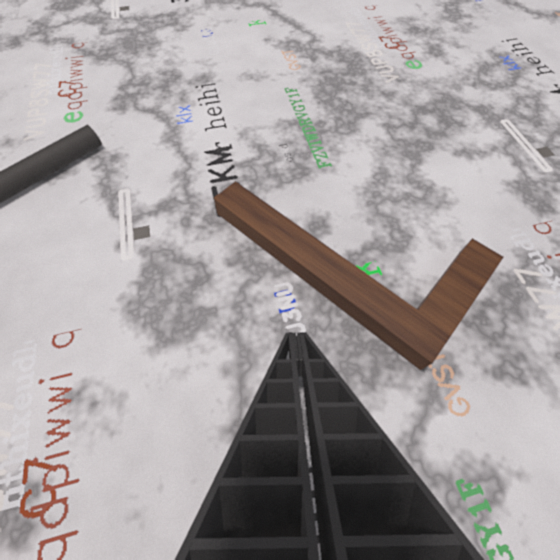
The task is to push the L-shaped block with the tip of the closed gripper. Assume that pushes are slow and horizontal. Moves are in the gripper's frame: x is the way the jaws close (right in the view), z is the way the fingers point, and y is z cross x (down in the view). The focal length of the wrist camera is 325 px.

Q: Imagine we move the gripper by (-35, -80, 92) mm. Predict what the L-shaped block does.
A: It slides, and turns clockwise by about 15° (seen from above).

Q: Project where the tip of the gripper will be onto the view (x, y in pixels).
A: (240, 173)

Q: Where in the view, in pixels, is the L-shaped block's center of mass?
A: (356, 272)

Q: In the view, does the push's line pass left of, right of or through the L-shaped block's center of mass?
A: Left of it

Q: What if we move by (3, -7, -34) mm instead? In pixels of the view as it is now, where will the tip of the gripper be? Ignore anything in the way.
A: (307, 367)

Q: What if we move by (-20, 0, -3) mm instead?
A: (258, 343)

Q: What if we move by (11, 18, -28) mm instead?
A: (322, 403)
